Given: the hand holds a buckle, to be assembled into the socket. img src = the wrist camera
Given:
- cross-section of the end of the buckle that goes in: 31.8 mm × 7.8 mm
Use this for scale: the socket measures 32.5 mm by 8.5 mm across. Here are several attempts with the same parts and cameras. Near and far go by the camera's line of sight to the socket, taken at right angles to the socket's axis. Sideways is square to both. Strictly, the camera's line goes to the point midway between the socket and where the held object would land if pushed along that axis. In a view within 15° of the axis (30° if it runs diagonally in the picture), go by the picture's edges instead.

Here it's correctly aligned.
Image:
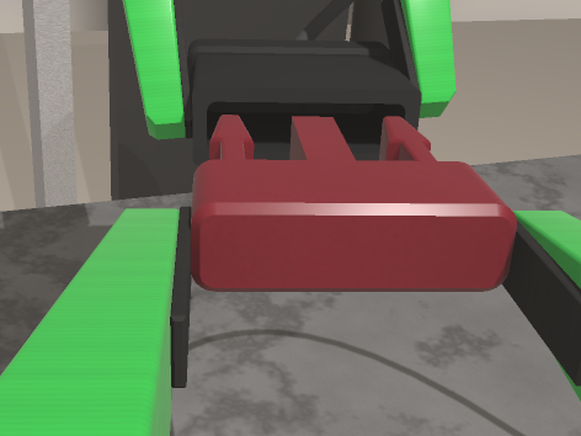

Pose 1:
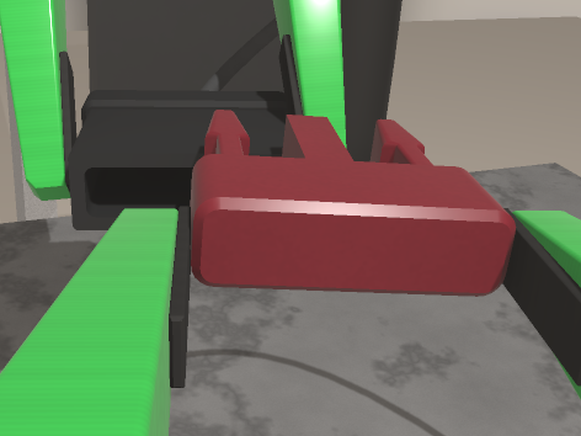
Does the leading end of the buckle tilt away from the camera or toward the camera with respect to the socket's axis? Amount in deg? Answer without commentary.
0°

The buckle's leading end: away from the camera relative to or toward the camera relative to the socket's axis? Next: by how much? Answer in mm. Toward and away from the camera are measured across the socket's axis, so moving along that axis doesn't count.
6 mm toward

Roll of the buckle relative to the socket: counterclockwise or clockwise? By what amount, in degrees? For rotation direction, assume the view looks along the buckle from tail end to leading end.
3° clockwise

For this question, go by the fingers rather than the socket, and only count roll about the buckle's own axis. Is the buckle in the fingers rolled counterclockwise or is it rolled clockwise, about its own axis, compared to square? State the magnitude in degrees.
3° clockwise

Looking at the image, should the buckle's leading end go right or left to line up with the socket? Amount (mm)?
20 mm left
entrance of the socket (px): (187, 192)

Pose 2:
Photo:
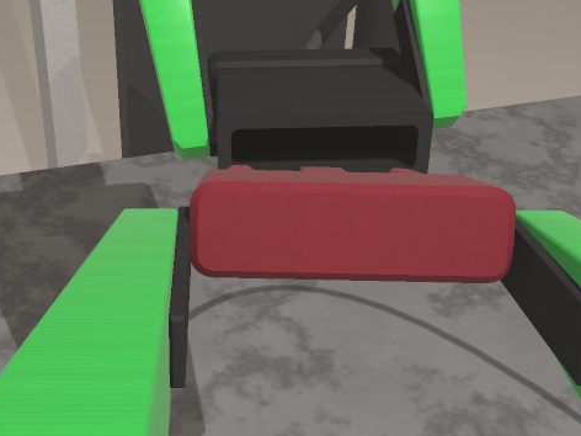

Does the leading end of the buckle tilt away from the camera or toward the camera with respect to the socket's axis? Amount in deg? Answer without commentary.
20° away

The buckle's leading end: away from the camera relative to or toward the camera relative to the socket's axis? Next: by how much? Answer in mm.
1 mm away

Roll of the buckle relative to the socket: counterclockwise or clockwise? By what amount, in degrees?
2° clockwise

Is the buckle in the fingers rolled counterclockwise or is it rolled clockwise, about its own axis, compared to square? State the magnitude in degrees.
1° clockwise

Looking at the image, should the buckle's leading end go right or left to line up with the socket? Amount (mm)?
3 mm right
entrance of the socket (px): (324, 149)

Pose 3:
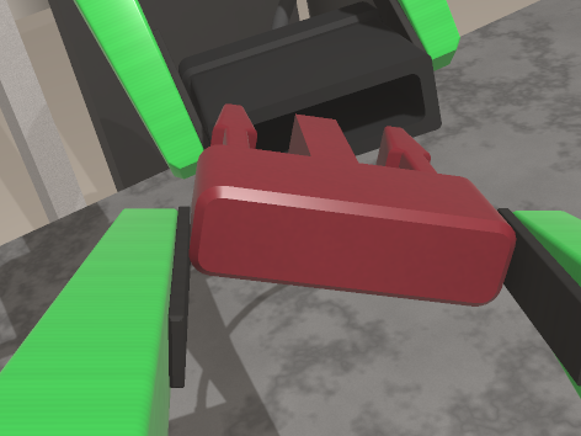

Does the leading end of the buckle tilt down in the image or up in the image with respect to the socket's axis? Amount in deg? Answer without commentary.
4° down

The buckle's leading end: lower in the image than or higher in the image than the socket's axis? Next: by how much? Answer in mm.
1 mm lower

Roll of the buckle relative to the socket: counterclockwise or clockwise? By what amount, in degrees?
24° clockwise

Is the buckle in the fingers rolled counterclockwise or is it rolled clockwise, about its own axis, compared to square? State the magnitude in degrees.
7° clockwise

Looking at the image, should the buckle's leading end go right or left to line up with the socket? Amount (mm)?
4 mm right
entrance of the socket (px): (327, 126)

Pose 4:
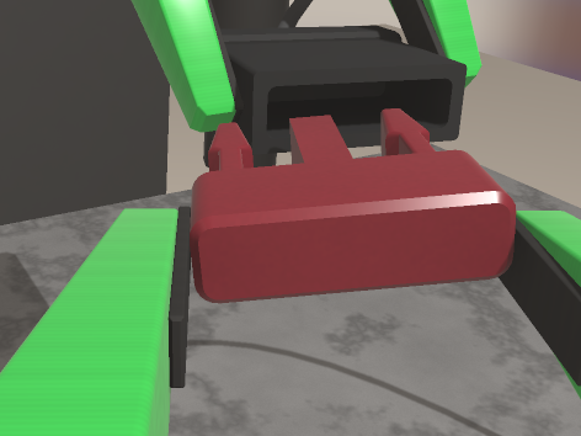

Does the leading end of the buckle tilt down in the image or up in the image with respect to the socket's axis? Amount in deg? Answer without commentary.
1° up

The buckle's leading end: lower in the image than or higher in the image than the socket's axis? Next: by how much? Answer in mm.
3 mm lower

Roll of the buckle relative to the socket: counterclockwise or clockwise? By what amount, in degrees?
6° counterclockwise

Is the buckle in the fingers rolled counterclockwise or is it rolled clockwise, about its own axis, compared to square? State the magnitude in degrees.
6° counterclockwise

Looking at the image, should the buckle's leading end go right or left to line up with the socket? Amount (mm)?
10 mm right
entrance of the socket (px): (361, 108)

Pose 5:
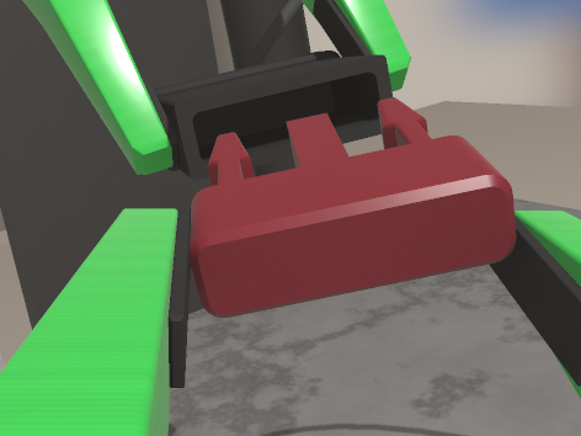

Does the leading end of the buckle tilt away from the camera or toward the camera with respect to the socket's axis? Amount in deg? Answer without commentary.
7° away

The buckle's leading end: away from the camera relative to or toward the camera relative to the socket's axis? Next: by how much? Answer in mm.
1 mm away

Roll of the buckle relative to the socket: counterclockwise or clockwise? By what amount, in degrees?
1° counterclockwise

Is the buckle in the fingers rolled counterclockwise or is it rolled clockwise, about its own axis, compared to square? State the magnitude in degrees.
13° counterclockwise

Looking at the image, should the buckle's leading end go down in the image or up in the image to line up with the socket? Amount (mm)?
3 mm up
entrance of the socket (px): (290, 116)

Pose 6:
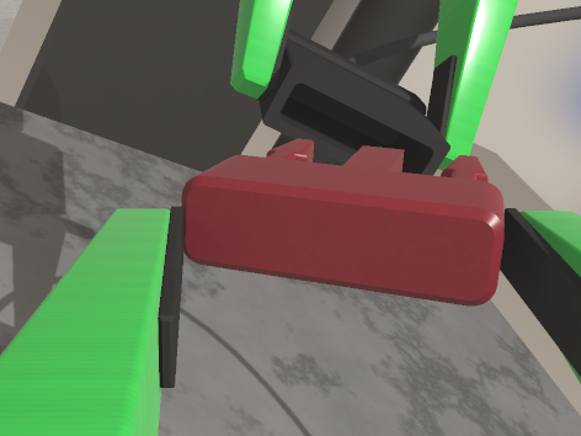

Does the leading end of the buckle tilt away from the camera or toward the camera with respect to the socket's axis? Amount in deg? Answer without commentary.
18° away

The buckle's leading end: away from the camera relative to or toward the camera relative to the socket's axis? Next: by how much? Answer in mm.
6 mm toward

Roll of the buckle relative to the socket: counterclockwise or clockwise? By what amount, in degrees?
26° counterclockwise

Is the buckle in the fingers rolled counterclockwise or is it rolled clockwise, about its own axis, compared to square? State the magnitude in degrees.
2° clockwise
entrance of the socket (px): (357, 134)

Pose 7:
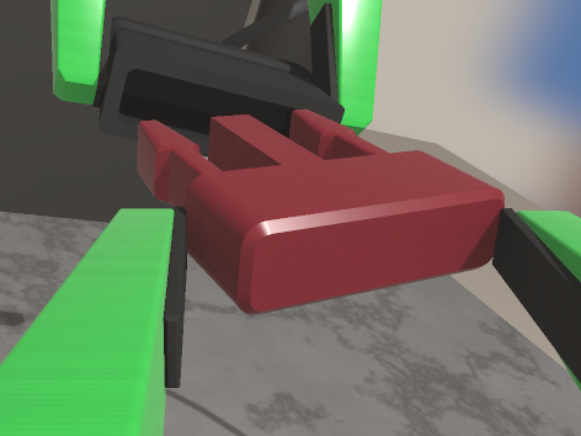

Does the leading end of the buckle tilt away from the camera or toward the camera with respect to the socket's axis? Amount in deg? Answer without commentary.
14° toward

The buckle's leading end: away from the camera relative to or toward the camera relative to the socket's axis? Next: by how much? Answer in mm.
2 mm away

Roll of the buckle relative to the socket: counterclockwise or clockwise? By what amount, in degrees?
13° counterclockwise

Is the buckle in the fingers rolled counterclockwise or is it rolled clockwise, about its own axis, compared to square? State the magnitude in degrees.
3° clockwise

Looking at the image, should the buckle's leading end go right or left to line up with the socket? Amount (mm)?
1 mm right
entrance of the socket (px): (224, 118)
